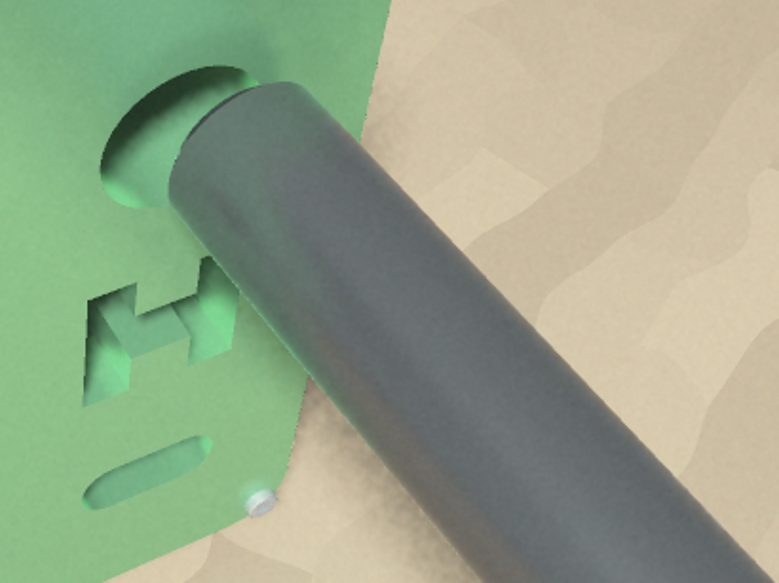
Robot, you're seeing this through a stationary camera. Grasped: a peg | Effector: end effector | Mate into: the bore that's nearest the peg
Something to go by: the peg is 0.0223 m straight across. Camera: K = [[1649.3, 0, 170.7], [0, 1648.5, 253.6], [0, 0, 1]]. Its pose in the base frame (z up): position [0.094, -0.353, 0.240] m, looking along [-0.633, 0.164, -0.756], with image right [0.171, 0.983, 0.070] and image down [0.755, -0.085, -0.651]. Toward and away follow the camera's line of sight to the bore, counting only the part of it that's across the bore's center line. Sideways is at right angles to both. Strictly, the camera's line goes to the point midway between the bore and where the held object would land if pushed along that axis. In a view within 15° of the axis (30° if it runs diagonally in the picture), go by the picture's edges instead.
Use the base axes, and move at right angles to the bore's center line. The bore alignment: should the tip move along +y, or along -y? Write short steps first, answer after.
Move right ≈ -4.8 mm, along [-0.28, 0.83, 0.49]
Move farther from the camera ≈ -2.5 mm, along [-0.16, 0.47, -0.87]
y: -4.8 × 0.83 + -2.5 × 0.47 = -5.2 mm
So: -y
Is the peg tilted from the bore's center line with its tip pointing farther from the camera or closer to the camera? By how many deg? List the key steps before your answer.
Tip at [235, 143]
50 mm back along its center line: [493, 435]
If it were straight, that would be at [468, 448]
The difference has a component of 6.3 px farther from the camera
At about 3.53 px/mm, that's 6.3 / 3.53 = 1.8 mm
Its rear end leans asin(1.8 / 50) = 2° that way, so its tip points closer to the camera
So: Closer, 2 degrees
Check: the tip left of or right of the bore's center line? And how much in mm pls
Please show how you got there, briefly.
Tip at [235, 143], bore at [183, 139]
Gap along the axis ≈ 3.5 mm
Pushed straight in, it lands at [221, 125]
Its miss has a component of 38.4 px right
Scale that way ≈ 8.07 px/mm
Offset = 38.4 / 8.07 = 4.8 mm
So: Right, 4.8 mm
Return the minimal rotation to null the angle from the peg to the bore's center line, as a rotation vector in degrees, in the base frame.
[0, 0, -4]
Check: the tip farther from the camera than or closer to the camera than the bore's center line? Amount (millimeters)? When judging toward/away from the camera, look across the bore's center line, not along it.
Farther, 2.5 mm
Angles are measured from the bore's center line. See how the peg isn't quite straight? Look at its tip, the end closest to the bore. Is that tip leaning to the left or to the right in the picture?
Left
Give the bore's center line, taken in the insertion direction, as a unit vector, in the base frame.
[-0.95, -0.32, 0.00]
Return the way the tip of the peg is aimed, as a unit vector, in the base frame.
[-0.92, -0.39, 0.00]
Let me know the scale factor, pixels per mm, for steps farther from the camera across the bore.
4.8
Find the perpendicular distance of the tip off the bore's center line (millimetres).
5.4 mm
